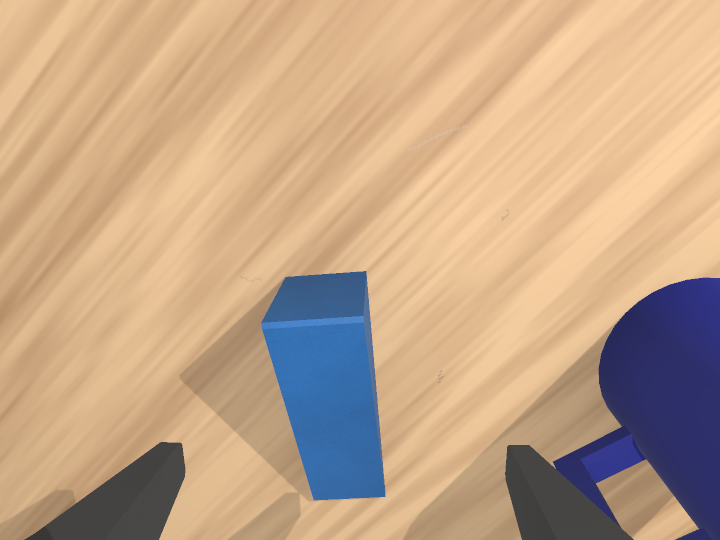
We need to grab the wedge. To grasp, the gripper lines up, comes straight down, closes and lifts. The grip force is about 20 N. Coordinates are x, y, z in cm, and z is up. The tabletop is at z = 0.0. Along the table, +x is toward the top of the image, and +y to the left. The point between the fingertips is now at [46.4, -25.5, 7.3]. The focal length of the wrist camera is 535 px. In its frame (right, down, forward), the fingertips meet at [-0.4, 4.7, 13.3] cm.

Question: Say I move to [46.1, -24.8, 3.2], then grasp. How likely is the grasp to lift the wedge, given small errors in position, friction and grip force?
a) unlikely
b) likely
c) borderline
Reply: c
